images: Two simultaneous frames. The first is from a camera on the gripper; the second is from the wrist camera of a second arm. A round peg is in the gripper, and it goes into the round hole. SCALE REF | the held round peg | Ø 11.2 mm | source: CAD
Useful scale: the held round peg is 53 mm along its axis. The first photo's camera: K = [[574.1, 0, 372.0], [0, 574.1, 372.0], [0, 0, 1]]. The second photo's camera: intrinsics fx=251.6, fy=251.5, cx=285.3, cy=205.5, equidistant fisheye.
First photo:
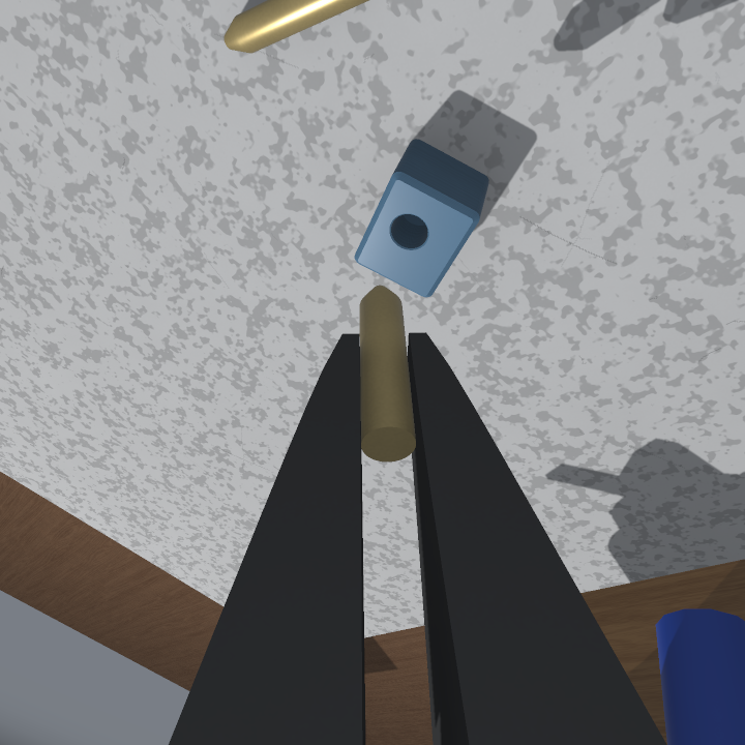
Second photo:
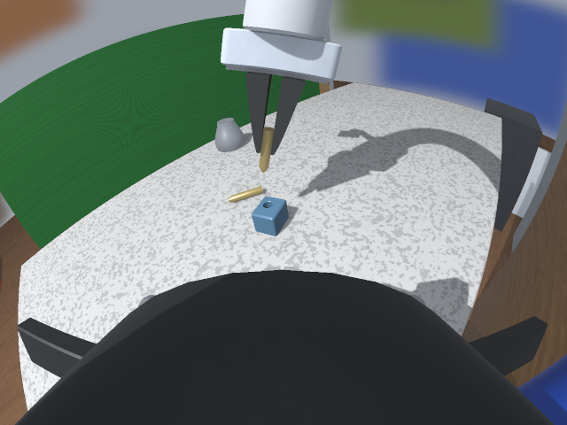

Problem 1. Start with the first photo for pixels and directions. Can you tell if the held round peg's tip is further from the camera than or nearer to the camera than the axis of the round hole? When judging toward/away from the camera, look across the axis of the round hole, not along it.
nearer

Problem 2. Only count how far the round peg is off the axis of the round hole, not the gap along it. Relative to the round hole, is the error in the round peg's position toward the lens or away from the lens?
Toward the lens

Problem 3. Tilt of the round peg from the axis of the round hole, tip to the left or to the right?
left

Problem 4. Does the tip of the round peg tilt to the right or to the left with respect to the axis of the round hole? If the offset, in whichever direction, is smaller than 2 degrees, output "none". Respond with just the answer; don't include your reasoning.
left
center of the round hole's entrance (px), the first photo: (409, 232)
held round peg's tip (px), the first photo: (380, 292)
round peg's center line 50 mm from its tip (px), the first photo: (388, 434)
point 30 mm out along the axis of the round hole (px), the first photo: (387, 282)
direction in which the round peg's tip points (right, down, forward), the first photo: [-0.02, -0.69, 0.72]
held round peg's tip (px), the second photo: (263, 171)
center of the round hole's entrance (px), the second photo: (267, 204)
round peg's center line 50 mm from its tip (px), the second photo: (268, 131)
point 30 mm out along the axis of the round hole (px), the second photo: (263, 184)
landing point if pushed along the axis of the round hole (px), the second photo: (269, 201)
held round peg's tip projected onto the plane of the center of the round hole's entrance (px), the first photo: (413, 215)
